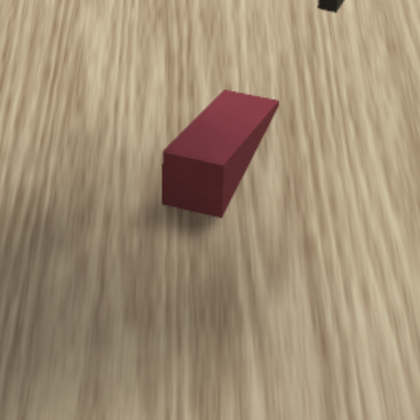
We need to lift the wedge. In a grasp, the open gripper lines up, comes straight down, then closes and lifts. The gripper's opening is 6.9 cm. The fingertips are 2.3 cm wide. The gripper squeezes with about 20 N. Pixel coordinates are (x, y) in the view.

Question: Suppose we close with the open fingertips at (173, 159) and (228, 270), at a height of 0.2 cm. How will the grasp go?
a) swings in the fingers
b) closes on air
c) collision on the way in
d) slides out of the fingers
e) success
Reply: c
